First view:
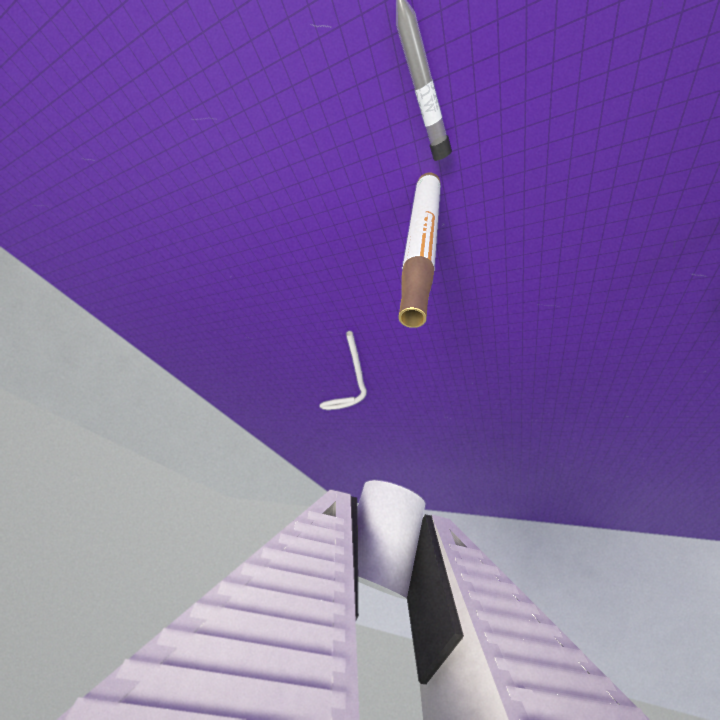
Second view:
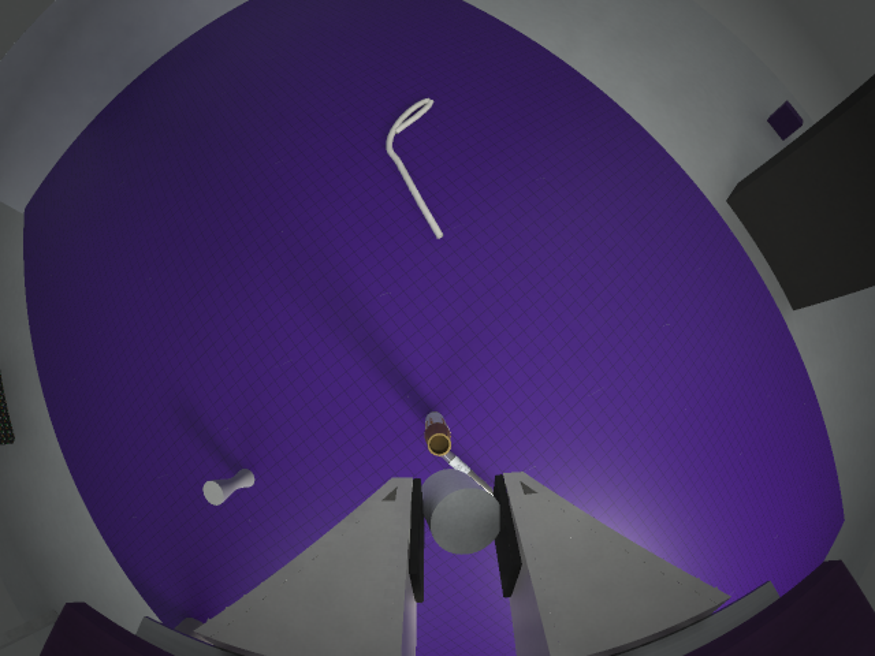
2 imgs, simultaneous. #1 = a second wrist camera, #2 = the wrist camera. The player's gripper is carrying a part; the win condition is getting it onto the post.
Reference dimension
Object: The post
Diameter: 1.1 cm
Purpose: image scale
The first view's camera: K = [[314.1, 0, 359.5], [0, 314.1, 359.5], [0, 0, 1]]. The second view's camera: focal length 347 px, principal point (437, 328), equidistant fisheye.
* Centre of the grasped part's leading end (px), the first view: (394, 493)
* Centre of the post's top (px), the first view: (412, 318)
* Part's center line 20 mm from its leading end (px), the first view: (371, 583)
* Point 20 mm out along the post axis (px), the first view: (407, 358)
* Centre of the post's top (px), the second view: (439, 444)
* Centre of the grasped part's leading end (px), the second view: (448, 496)
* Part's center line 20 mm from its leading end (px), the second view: (467, 522)
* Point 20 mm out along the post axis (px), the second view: (440, 452)
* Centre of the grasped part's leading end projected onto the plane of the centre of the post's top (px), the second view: (440, 451)
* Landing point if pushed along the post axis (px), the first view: (415, 312)

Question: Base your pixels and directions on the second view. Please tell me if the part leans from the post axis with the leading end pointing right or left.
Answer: Left

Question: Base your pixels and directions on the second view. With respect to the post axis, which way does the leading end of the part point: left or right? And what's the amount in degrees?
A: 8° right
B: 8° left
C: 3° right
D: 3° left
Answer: B

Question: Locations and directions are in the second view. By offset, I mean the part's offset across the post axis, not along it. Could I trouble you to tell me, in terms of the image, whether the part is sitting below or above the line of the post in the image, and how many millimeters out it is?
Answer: Below, 3.2 mm

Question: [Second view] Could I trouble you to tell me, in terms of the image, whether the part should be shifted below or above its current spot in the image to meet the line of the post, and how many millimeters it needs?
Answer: Above, 3.2 mm

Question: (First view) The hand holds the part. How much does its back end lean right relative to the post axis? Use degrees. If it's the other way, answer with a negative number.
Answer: -8

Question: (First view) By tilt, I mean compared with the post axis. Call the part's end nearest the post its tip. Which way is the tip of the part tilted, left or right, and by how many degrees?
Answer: Right, 8 degrees
